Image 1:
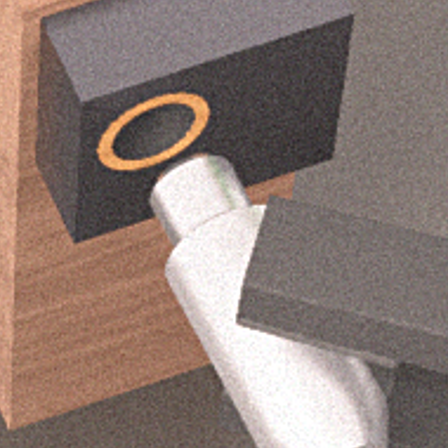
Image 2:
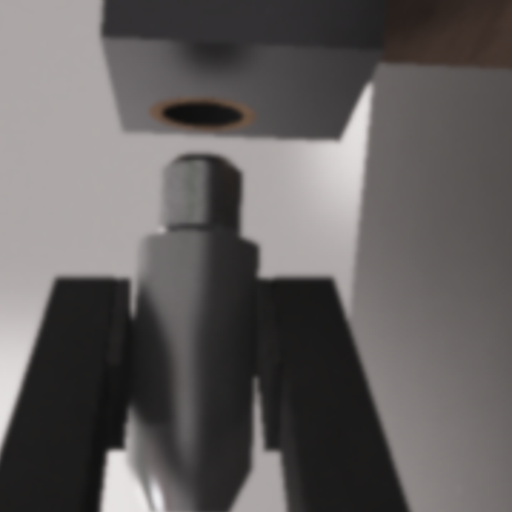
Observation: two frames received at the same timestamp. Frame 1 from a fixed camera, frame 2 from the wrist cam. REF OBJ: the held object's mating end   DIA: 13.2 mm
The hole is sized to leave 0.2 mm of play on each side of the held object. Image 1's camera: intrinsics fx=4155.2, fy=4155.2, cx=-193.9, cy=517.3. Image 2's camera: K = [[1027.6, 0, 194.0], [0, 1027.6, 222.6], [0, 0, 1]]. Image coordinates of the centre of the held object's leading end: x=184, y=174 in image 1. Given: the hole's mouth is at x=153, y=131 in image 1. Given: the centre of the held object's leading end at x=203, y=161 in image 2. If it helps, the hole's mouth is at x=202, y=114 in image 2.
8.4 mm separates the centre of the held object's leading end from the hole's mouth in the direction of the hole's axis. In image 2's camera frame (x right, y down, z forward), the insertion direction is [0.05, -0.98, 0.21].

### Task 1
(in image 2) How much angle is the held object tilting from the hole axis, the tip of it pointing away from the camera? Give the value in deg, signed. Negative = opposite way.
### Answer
2
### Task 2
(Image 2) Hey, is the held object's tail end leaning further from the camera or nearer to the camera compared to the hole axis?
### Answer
nearer
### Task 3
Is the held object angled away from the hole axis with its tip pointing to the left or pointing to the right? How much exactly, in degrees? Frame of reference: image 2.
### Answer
0°
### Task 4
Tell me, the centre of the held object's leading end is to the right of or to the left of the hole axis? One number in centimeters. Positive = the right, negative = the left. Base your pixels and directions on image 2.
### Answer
0.05
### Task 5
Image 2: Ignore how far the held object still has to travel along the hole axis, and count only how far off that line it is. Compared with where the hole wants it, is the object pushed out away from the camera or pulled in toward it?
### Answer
Pulled in
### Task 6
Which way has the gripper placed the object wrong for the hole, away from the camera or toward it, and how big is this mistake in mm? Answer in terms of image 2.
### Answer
Toward the camera, 1.6 mm.
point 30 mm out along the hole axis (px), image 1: x=232, y=290
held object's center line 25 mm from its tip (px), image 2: x=196, y=314
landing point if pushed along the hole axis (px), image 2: x=205, y=111
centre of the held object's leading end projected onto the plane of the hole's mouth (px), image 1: x=162, y=130
